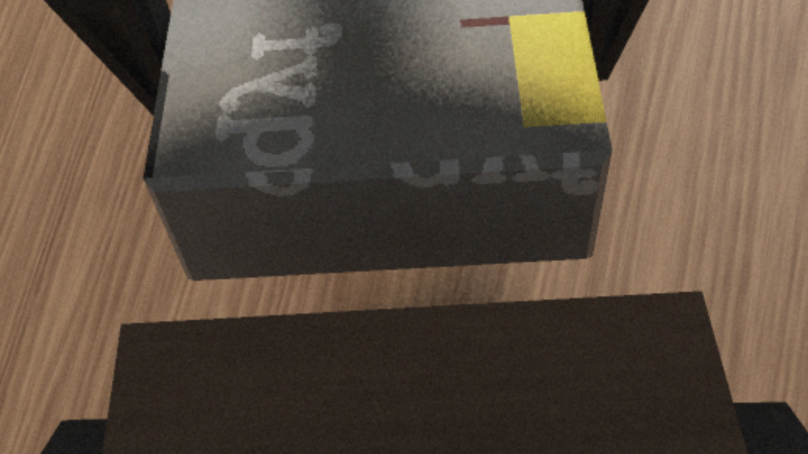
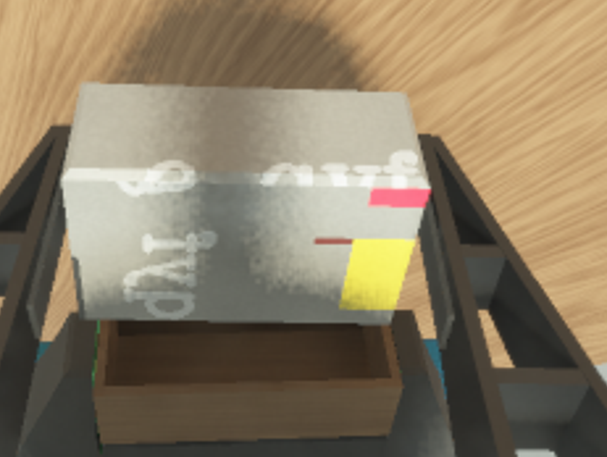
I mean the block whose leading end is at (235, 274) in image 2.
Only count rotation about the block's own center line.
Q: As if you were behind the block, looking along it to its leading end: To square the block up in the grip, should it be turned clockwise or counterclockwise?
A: Clockwise
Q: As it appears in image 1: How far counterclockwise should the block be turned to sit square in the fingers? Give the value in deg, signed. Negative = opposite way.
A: 2
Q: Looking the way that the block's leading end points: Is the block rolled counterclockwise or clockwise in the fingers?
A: Counterclockwise
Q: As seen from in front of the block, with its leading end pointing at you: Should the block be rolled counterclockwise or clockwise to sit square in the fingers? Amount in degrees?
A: 2° counterclockwise
